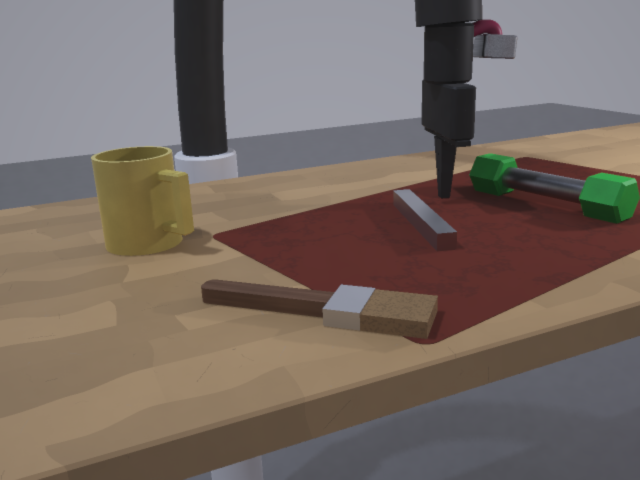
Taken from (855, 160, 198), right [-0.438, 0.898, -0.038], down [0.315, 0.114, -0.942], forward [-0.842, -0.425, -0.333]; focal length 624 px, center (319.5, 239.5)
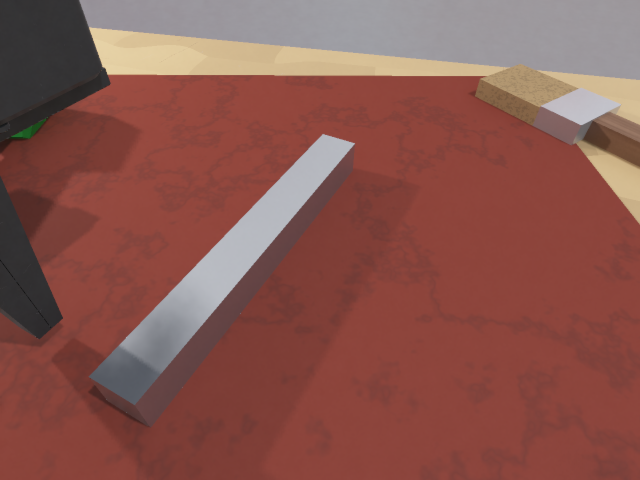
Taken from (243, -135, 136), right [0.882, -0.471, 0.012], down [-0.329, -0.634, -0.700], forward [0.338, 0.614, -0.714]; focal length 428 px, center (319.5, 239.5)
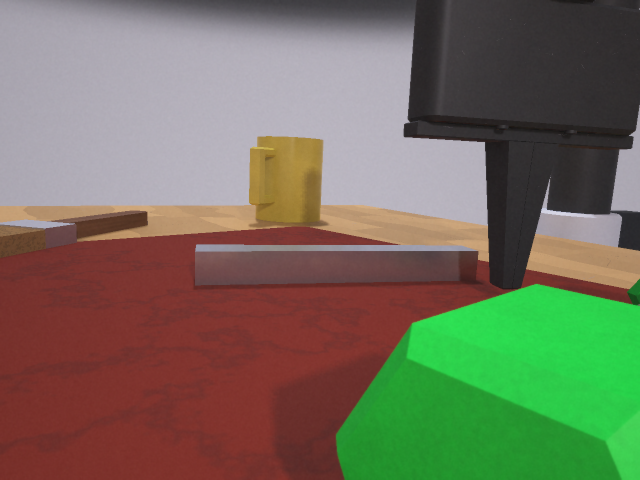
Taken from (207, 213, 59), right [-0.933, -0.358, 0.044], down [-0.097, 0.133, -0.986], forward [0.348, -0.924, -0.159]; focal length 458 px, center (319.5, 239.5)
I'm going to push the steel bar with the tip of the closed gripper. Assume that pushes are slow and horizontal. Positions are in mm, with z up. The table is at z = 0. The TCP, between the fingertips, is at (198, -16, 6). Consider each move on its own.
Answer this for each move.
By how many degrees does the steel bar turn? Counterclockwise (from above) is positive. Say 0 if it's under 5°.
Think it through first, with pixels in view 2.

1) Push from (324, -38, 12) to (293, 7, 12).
Center of mass: (258, 244)
Path: (377, 235) to (265, 194)
Looking along the push, its line passes 24 mm right of the center of mass.
Pushing on the right turns it counterclockwise.
Answer: 19

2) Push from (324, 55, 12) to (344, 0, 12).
Center of mass: (258, 244)
Path: (283, 129) to (368, 173)
Looking along the push, its line passes 66 mm left of the center of mass.
Pushing on the left turns it clockwise.
Answer: -21

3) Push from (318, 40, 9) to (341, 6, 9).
Center of mass: (258, 244)
Path: (284, 150) to (356, 172)
Looking along the push, its line passes 63 mm left of the center of mass.
Pushing on the left turns it clockwise.
Answer: -18

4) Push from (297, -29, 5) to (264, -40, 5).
Center of mass: (258, 244)
Path: (309, 255) to (242, 305)
Looking along the push, its line passes 18 mm left of the center of mass.
The fingertip meets that side 73° from head-on, so it slides along it, and the force ends up near the center of mass.
Answer: 0

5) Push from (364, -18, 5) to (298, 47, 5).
Center of mass: (258, 244)
Path: (422, 192) to (244, 158)
Looking along the push, its line passes 58 mm right of the center of mass.
Pushing on the right turns it counterclockwise.
Answer: 35

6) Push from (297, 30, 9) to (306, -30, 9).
Center of mass: (258, 244)
Path: (254, 170) to (330, 242)
Looking along the push, its line passes 24 mm left of the center of mass.
Pushing on the left turns it clockwise.
Answer: -29

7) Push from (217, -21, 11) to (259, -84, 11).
Center of mass: (258, 244)
Path: (95, 308) to (279, 407)
Looking along the push, its line passes 55 mm right of the center of mass.
Pushing on the right turns it counterclockwise.
Answer: 35

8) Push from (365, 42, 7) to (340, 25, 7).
Center of mass: (258, 244)
Path: (359, 129) to (335, 157)
The line of the push goes through the center of mass.
That leaves almost no lever to turn it.
Answer: 0
